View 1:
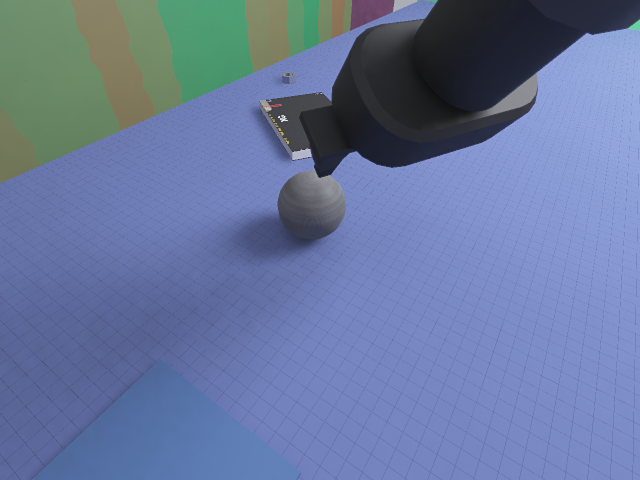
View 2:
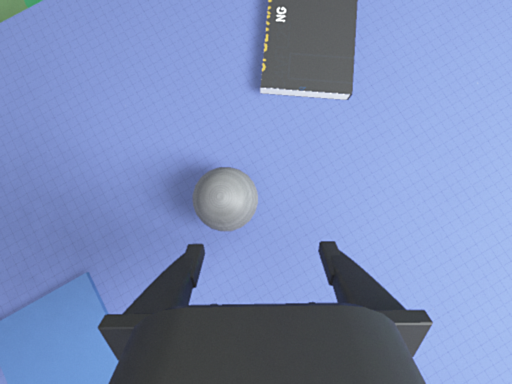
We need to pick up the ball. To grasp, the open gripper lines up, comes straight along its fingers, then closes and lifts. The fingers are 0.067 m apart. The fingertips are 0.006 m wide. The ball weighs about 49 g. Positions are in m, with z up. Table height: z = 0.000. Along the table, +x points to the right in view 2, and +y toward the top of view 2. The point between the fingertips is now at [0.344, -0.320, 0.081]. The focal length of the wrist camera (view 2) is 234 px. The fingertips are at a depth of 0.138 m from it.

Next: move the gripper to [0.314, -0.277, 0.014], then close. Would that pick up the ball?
Yes

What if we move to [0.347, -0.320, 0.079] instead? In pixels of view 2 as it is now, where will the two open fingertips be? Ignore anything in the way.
[209, 247] and [322, 245]

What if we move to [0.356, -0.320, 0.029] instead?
[233, 239] and [316, 237]
